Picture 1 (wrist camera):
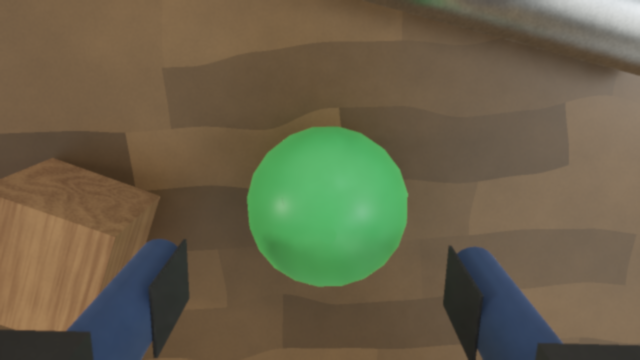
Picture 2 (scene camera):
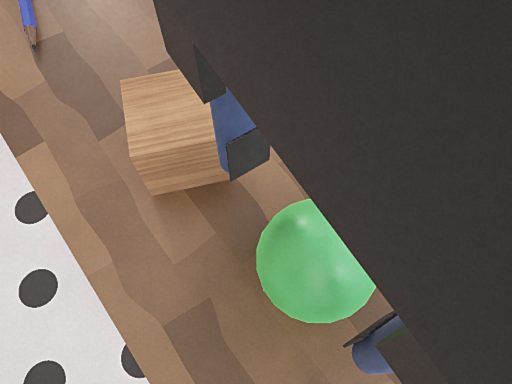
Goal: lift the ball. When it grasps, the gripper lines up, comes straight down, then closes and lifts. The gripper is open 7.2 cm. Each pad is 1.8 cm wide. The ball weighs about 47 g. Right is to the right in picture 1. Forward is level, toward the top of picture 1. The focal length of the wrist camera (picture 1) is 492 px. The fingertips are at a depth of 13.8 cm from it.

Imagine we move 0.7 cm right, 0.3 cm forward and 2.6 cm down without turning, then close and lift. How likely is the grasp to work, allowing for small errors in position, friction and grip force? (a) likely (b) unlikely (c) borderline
a

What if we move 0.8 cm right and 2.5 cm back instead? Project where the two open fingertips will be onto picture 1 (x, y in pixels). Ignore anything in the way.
(222, 349) and (468, 355)

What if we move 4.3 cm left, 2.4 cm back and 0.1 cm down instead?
(50, 340) and (294, 346)

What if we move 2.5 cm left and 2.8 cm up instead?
(42, 323) and (362, 331)
